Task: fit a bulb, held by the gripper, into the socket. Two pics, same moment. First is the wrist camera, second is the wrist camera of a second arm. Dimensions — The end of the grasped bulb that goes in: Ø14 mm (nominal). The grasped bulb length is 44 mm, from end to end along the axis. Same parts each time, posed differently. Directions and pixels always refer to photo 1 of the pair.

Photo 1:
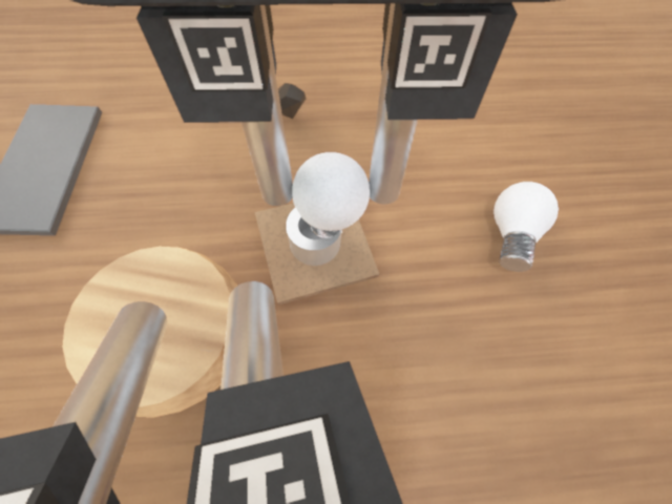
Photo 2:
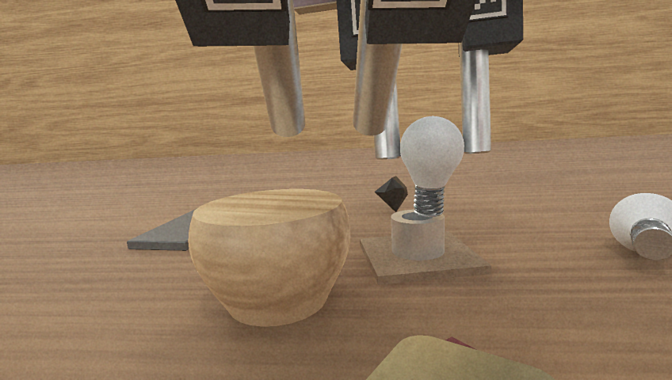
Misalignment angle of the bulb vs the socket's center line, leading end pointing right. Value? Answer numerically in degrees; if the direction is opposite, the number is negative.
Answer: -3

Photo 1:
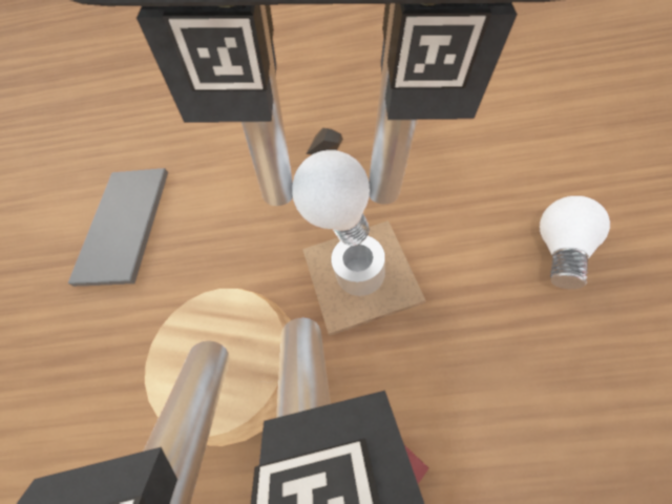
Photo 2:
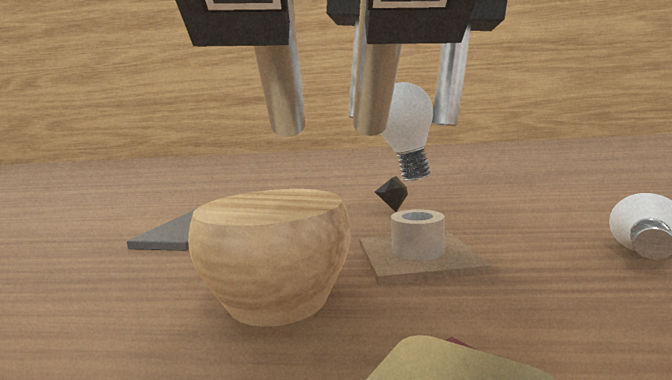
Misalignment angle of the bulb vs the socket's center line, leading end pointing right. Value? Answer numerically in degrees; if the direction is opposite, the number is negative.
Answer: +11
